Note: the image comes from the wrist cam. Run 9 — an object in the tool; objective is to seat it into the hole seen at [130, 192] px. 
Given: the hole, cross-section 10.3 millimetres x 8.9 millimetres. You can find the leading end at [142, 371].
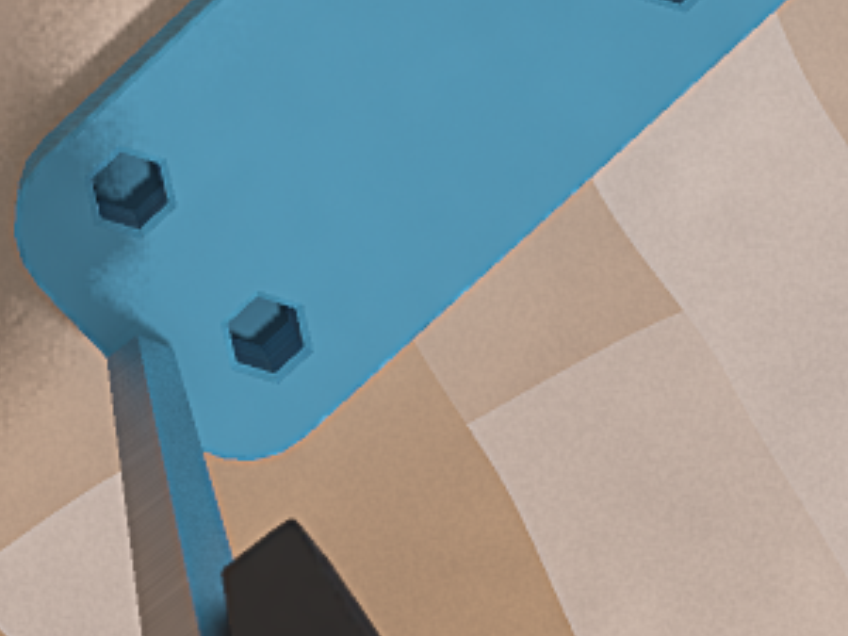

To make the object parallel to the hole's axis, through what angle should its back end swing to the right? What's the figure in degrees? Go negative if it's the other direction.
0
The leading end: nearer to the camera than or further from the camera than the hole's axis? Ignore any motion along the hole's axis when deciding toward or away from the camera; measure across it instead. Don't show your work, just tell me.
Further
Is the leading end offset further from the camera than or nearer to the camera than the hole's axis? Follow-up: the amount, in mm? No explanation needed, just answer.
22.3 mm further
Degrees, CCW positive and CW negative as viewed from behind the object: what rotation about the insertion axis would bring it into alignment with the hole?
4°
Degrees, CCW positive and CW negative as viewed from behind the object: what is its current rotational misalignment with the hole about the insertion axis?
-4°
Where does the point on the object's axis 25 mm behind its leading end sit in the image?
[158, 450]
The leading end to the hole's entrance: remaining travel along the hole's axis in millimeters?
Hard to tell from nearly end-on: about 0 to 15 mm. A look from the side would help.
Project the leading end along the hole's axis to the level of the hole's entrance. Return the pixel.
[141, 367]
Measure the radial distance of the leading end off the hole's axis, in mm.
22.6
